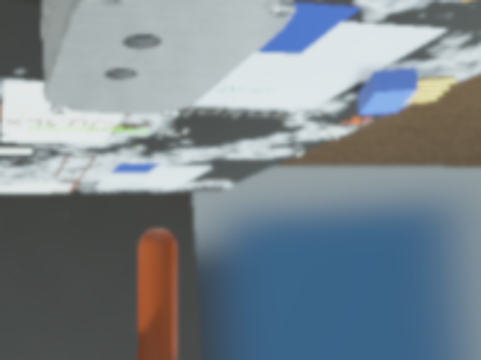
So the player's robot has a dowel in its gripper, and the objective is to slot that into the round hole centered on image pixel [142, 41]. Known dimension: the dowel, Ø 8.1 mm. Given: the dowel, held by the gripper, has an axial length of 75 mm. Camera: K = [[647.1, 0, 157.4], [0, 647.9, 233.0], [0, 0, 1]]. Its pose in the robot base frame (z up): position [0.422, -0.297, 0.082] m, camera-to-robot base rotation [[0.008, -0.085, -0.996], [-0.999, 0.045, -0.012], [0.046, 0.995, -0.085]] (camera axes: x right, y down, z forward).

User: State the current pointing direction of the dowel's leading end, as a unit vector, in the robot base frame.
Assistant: [0.00, -0.05, -1.00]
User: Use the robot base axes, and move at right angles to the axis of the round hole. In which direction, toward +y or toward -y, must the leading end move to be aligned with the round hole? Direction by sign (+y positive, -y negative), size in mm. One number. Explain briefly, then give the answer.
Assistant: Move to the right ≈ -1.5 mm, along [0.01, -1.00, 0.00]
Move further from the camera ≈ -8.3 mm, along [-1.00, -0.01, 0.00]
y: -1.5 × -1.0 + -8.3 × -0.01 = 1.6 mm
Final answer: 1.6
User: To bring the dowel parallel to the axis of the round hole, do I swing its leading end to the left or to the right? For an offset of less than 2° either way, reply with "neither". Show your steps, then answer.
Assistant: Leading end at (157, 228)
20 mm back along its center line: (156, 322)
If it were straight, that would be at (162, 322)
The difference has a component of 5.1 px to the left
At about 4.68 px/mm, that's 5.1 / 4.68 = 1.1 mm
Its back end leans asin(1.1 / 20) = 3° that way, so its leading end points to the right
Final answer: Left
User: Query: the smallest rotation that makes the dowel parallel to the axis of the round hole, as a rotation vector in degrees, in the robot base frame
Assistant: [3, 0, 0]
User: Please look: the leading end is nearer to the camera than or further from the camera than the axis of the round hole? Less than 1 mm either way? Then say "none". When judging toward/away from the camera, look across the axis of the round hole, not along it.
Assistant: Further
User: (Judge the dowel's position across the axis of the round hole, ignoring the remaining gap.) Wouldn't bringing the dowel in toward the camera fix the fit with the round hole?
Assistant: Yes
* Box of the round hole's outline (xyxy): [121, 33, 162, 49]
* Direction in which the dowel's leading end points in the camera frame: [0.01, -1.00, 0.08]
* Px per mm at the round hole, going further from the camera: 1.8
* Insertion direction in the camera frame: [-0.05, -1.00, 0.08]
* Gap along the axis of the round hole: 38.5 mm
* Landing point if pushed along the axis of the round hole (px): (149, 55)
